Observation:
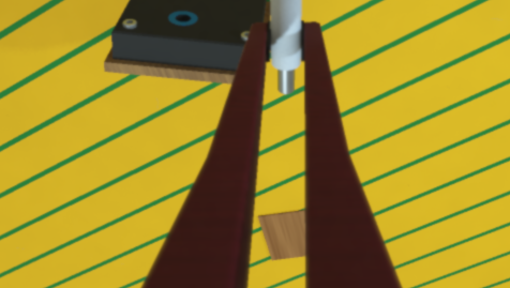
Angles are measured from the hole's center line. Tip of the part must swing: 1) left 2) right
1
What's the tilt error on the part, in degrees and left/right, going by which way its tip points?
6° right
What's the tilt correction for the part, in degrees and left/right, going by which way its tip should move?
6° left
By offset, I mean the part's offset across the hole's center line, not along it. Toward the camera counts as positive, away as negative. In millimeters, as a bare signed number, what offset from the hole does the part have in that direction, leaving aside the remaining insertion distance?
56.3
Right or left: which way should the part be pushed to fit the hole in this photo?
It should be pushed to the left.
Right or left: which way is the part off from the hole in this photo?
It's off to the right.
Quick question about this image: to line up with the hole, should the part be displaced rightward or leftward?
It should be displaced leftward.
